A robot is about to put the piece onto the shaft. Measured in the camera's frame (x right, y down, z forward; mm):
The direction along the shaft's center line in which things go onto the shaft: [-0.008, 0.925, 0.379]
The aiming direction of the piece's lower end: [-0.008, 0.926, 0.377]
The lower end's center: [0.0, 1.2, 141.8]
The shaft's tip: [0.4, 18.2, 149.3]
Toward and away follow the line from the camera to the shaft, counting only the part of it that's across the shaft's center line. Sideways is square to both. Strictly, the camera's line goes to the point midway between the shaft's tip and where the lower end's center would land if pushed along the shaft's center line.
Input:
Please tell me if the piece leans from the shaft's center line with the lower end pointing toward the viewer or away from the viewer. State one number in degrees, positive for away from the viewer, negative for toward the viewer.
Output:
0
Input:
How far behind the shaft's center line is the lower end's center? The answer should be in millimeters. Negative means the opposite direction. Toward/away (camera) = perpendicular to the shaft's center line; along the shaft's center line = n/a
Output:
-1
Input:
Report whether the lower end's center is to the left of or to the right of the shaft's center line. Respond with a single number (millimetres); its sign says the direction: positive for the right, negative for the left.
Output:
-1
